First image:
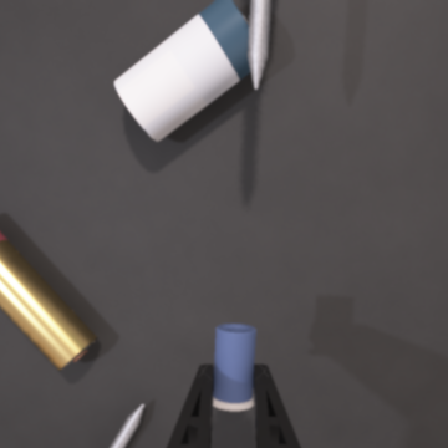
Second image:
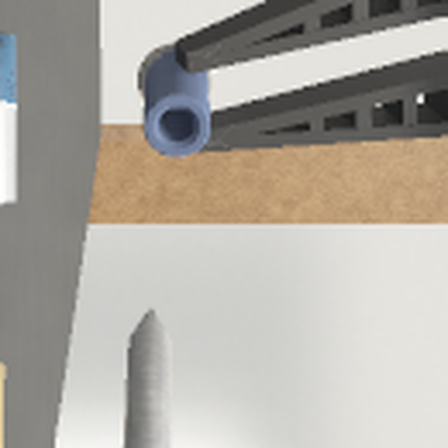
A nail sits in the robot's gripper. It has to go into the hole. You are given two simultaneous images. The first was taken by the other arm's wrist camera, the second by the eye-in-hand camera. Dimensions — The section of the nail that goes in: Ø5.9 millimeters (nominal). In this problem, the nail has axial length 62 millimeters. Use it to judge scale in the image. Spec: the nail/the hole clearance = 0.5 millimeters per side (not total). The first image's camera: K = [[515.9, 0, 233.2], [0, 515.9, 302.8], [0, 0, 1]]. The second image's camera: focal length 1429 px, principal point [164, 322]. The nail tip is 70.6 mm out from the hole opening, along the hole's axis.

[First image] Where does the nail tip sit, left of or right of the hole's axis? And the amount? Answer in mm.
2.1 mm right

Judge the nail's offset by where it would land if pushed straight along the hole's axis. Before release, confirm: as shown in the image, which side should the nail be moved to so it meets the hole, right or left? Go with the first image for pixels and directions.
Left

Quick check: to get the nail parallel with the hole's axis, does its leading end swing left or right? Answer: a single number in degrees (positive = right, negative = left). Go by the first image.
0

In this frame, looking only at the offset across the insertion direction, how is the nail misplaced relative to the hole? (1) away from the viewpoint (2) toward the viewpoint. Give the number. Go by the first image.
1

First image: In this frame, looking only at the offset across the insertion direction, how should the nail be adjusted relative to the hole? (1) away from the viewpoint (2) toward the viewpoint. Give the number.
2
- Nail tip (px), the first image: [256, 89]
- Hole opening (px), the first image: [236, 327]
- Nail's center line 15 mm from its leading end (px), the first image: [259, 33]
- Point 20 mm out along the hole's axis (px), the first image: [239, 263]
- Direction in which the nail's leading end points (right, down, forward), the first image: [-0.05, 0.98, 0.20]
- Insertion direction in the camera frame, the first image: [-0.05, 0.98, 0.20]
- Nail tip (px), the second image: [151, 310]
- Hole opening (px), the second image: [176, 127]
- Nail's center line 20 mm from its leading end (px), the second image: [148, 388]
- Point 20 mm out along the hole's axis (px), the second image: [176, 172]
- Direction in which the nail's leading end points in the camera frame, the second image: [0.01, -0.51, 0.86]
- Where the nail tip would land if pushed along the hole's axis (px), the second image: [156, 118]
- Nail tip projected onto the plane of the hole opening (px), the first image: [243, 325]
